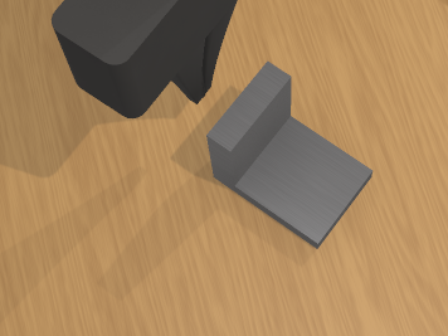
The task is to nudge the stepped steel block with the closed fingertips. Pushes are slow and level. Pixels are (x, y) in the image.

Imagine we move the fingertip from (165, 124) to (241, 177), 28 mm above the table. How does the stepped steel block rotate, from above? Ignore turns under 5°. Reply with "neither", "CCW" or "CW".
CCW
